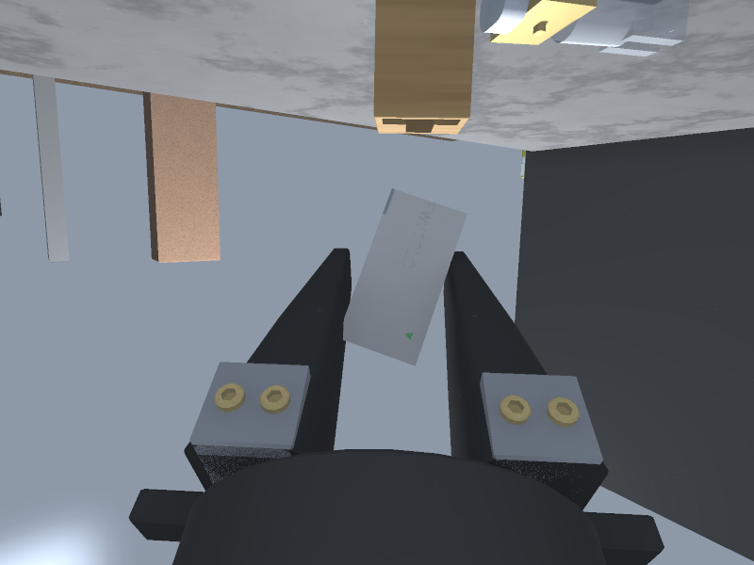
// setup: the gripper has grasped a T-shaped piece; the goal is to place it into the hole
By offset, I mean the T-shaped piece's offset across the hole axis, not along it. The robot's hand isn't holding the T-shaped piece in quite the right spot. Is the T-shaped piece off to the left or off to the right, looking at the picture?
It's off to the right.
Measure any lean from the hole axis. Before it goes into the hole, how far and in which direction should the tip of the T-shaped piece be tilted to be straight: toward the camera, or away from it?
18° toward the camera
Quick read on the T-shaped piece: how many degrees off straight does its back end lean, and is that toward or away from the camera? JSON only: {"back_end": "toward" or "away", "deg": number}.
{"back_end": "toward", "deg": 18}
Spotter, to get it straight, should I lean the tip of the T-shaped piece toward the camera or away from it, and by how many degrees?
Toward the camera, 18°
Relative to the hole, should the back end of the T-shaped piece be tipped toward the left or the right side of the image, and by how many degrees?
Toward the right side, 17 degrees
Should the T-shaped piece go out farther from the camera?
Yes
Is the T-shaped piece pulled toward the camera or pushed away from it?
pulled
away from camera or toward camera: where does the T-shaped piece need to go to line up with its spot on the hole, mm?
away from camera, 17.2 mm
